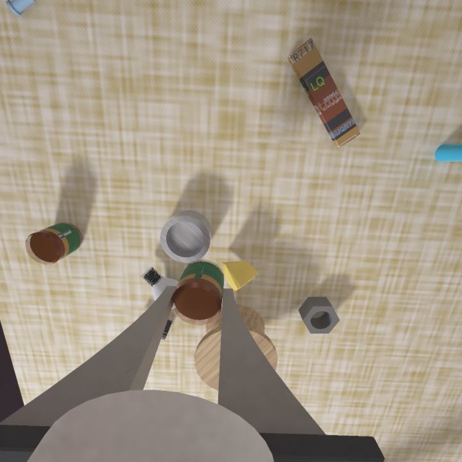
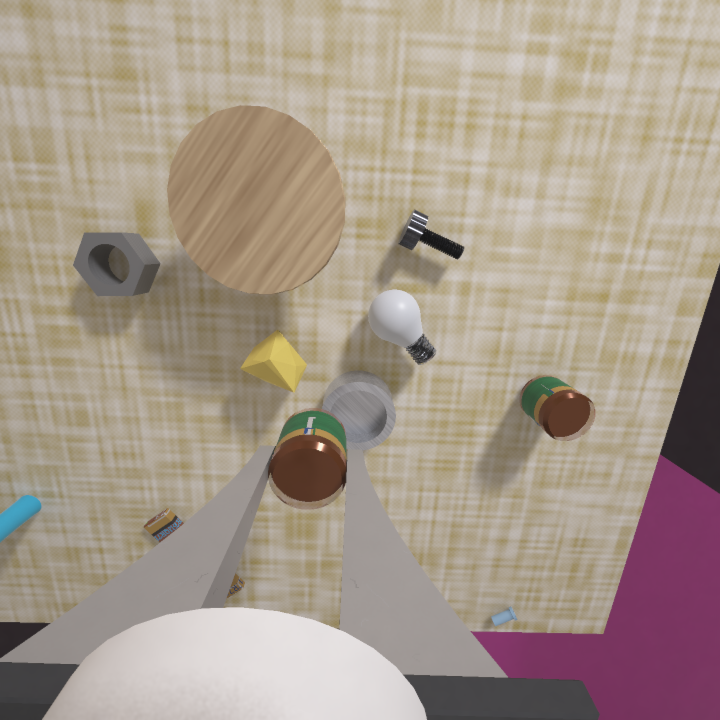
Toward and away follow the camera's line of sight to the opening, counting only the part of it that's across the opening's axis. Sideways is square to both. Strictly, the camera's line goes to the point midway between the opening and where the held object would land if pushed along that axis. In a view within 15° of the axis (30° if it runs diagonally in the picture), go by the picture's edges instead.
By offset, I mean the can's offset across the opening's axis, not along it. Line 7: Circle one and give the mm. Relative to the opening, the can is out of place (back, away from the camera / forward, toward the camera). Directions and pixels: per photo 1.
Back, away from the camera, 3.2 mm

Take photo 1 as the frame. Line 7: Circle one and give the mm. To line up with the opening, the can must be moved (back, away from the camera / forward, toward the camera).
Forward, toward the camera, 3.2 mm

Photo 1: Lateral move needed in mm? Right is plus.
-23.8 mm

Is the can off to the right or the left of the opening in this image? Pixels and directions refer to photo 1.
The right
